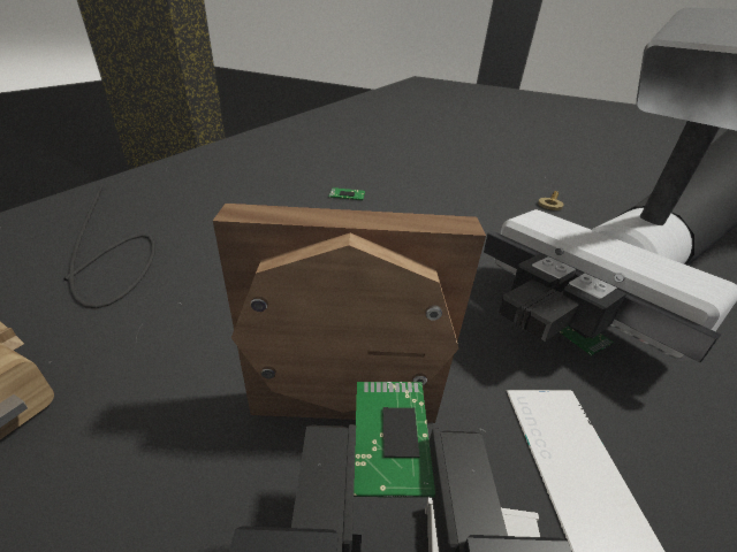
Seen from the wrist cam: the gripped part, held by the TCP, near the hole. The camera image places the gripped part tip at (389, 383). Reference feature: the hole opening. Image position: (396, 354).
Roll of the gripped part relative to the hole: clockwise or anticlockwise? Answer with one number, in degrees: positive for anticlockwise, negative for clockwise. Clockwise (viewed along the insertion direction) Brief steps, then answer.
Across its tip, its midline runs from (357, 383) to (421, 383)
Matched to the hole, that would run from (357, 381) to (421, 384)
So it's rolled about 4° anticlockwise
So: +4

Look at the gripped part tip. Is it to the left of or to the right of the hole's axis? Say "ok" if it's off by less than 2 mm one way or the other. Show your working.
Tip at (389, 383), hole at (396, 354)
Gap along the axis ≈ 18.7 mm
Pushed straight in, it lands at (387, 342)
Its miss has a component of 8.3 px to the left
Scale that way ≈ 2.71 px/mm
Offset = 8.3 / 2.71 = 3.1 mm
So: Left

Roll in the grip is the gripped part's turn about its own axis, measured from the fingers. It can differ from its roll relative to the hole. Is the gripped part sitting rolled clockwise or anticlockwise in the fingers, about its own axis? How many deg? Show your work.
Across its tip, its midline runs from (357, 383) to (421, 383)
Square in the fingers, that would run from (357, 381) to (421, 384)
So it's rolled about 4° anticlockwise
So: 4° anticlockwise

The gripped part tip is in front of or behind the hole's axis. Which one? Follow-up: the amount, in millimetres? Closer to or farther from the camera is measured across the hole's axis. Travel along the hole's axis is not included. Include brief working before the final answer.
Tip at (389, 383), hole at (396, 354)
Gap along the axis ≈ 18.7 mm
Pushed straight in, it lands at (387, 342)
Its miss has a component of 12.6 px toward the viewer
Scale that way ≈ 1.91 px/mm
Offset = 12.6 / 1.91 = 6.6 mm
So: 6.6 mm in front

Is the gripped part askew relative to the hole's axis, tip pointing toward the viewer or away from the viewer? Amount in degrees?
4° toward

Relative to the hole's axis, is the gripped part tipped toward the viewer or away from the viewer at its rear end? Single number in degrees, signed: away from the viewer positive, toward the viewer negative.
+4

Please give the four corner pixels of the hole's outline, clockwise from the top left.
(368, 351), (425, 353), (424, 357), (367, 354)

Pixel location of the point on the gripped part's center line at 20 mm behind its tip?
(391, 442)

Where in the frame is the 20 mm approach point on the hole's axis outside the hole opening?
(399, 398)

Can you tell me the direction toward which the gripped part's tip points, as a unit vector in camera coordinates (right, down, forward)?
[0.01, -0.63, 0.78]
